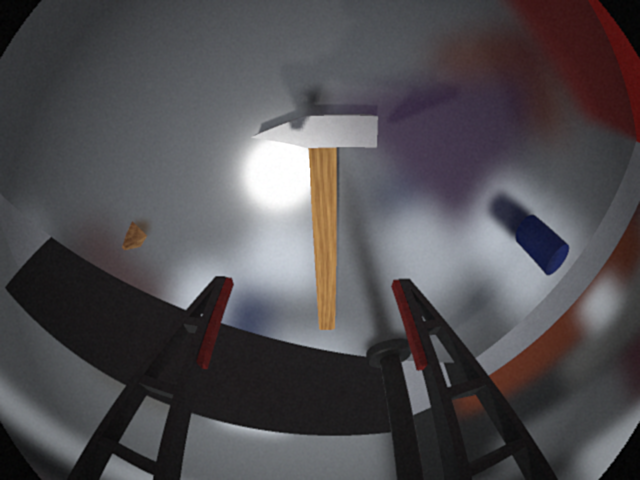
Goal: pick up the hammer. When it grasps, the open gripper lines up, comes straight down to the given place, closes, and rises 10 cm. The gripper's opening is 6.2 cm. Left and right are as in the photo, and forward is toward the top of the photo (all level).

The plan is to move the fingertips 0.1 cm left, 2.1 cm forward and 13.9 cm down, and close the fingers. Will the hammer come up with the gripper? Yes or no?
Yes

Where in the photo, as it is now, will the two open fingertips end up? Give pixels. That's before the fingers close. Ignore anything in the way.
(277, 148) and (348, 149)

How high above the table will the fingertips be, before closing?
0.7 cm

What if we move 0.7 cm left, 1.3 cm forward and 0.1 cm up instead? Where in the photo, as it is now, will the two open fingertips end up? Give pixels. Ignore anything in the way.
(208, 255) and (380, 258)

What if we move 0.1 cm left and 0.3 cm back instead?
(233, 286) and (388, 288)

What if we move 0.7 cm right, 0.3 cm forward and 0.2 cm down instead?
(250, 272) and (408, 273)

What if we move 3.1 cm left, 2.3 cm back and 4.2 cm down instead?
(213, 257) and (313, 260)

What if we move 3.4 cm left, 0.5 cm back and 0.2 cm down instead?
(170, 282) and (305, 290)

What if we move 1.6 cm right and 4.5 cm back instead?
(285, 341) and (401, 338)

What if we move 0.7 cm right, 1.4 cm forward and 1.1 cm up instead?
(235, 274) and (429, 275)

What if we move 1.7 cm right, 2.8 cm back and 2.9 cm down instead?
(289, 279) and (397, 279)
